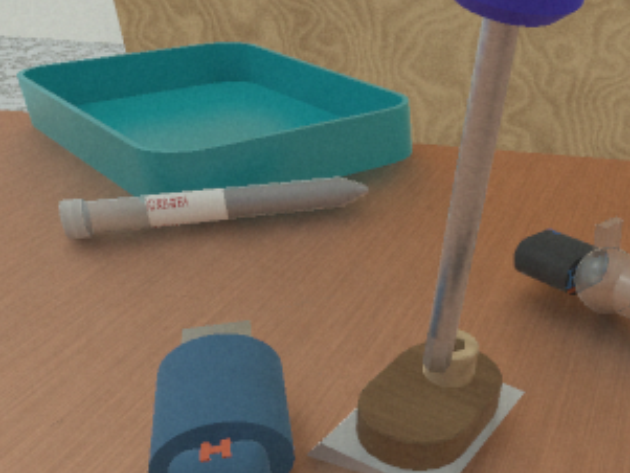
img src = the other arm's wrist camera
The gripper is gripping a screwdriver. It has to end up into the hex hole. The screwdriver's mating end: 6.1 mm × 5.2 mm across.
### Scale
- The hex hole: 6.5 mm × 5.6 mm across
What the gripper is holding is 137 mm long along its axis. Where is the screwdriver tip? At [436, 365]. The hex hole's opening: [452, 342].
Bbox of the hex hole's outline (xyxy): [440, 335, 465, 350]
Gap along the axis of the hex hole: 1 mm
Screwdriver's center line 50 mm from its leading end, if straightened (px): [463, 146]
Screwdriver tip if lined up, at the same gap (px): [453, 339]
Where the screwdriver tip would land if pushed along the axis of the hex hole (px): [435, 368]

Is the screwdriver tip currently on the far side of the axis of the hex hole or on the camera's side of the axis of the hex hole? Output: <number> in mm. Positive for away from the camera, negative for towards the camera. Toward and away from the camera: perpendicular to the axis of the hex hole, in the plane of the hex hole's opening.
-10

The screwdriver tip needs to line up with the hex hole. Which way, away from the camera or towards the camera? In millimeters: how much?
Away, 10 mm

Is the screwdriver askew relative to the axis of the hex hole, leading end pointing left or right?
Left

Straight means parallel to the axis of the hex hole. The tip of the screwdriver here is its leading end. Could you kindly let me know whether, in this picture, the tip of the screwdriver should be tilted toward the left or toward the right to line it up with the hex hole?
The tip should be tilted toward the right.

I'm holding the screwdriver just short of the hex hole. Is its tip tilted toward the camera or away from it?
Away from the camera.

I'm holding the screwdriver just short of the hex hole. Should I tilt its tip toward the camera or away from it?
Toward the camera.
